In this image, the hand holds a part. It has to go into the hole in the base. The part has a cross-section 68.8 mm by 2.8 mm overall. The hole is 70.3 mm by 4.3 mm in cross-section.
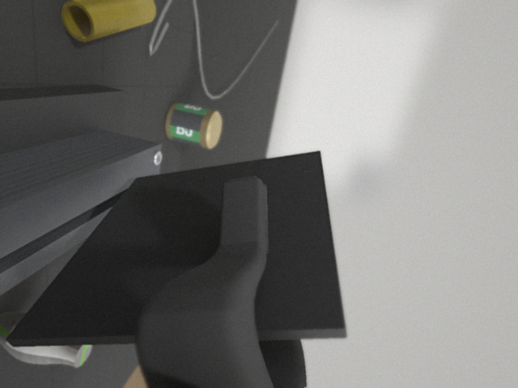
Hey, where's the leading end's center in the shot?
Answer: (91, 238)

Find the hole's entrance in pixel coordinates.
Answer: (85, 217)

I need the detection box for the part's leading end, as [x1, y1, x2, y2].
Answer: [4, 177, 138, 346]

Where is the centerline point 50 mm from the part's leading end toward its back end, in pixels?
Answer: (248, 221)

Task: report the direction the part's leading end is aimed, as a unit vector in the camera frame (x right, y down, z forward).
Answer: [-0.97, 0.12, 0.21]

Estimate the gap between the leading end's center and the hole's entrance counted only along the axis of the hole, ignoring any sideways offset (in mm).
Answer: 10 mm

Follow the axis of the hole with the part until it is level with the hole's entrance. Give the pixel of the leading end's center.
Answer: (62, 229)

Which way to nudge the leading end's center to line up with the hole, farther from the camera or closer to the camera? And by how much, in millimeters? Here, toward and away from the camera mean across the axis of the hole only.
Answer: Farther, 9 mm

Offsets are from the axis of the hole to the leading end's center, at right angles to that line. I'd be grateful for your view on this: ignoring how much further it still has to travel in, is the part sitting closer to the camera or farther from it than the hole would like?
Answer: closer

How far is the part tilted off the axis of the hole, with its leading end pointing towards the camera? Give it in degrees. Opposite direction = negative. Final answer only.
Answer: -10

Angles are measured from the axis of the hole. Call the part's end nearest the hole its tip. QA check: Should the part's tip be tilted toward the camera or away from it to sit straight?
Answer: The tip should be tilted 10° toward the camera.

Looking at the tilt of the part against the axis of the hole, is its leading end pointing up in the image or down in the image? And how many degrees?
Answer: Down, 19°

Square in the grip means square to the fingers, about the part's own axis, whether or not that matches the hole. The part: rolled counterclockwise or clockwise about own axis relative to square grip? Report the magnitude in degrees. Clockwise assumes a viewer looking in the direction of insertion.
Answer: Clockwise, 27°

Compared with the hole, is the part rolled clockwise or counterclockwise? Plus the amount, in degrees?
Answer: Counterclockwise, 13°
